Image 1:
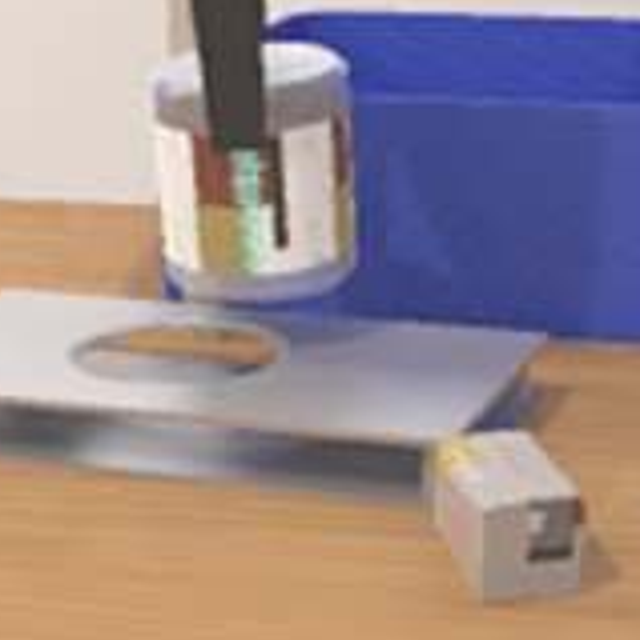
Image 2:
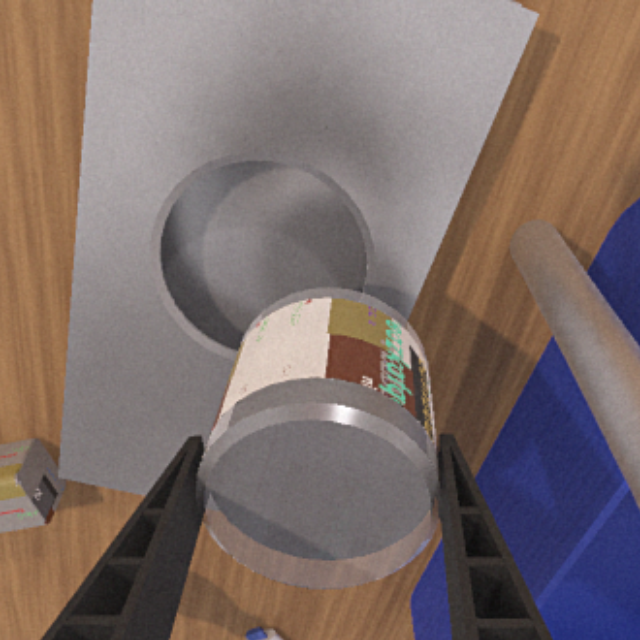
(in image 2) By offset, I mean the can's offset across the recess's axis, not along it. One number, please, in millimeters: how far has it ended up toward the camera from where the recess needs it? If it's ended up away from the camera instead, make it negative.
-18.2 mm

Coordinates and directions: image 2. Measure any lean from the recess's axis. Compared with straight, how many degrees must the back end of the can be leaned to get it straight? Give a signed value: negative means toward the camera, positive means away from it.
+2°

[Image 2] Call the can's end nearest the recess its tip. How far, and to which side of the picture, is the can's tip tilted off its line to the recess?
4° to the right

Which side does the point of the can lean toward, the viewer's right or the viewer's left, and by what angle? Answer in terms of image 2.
The viewer's right, 4°

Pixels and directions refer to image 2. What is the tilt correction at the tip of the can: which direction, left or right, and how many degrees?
Left, 4°

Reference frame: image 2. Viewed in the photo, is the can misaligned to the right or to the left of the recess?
Right

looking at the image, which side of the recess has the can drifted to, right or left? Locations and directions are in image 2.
right

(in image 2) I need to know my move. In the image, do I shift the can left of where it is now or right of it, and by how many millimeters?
Left of it, 17.3 mm
